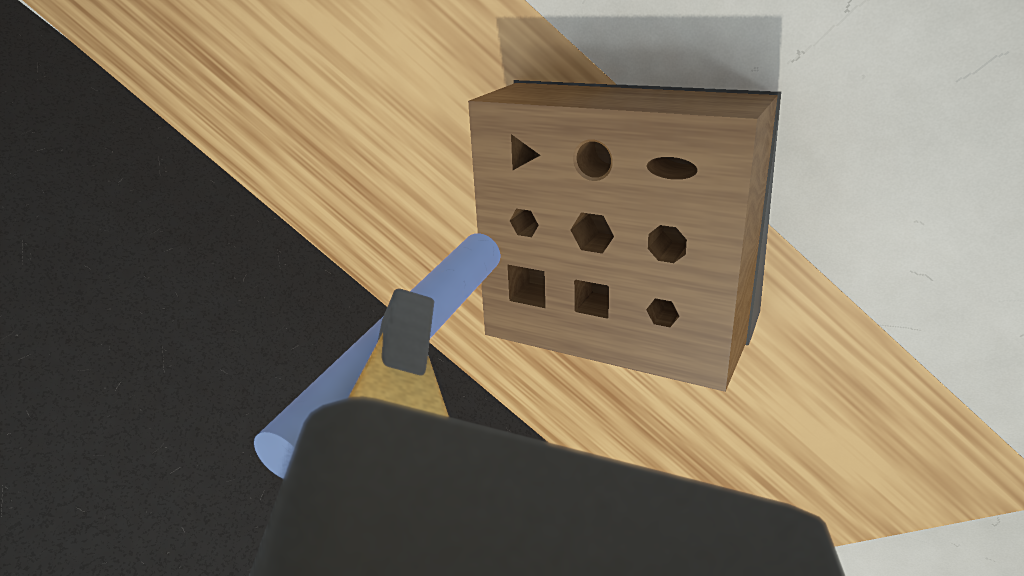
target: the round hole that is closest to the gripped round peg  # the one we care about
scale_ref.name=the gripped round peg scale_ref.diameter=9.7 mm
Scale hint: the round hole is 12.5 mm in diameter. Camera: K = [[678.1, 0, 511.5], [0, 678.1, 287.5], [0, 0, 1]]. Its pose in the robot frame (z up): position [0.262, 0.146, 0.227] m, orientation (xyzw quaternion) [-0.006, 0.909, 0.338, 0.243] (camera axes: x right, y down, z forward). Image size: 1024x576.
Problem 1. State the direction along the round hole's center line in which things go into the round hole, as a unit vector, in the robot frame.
[0.00, 0.24, -0.97]
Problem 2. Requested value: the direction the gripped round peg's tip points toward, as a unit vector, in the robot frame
[0.08, 0.18, -0.98]
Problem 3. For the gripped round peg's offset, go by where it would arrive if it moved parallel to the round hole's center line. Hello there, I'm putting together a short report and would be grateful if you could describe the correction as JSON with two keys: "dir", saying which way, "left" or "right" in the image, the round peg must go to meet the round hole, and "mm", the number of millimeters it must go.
{"dir": "left", "mm": 4.7}
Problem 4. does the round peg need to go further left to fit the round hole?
yes
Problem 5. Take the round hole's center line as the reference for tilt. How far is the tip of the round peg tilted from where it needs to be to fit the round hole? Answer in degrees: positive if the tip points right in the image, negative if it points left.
-4.7°
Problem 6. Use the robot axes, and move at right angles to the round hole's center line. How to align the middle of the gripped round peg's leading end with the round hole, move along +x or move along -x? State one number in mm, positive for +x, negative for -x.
4.8
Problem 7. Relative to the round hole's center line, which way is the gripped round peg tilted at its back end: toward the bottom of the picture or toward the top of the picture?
Down
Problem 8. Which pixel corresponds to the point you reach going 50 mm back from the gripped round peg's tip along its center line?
(362,373)
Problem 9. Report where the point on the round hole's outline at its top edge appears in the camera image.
(593,142)
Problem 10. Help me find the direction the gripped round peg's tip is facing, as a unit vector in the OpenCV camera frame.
[0.40, -0.48, 0.78]
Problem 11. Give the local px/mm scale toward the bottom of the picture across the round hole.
2.9
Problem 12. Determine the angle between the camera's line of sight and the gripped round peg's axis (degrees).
37.8°
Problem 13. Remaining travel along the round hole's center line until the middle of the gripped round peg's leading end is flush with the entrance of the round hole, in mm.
81.9 mm
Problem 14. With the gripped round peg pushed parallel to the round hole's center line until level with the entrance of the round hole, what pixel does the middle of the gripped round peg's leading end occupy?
(606,160)
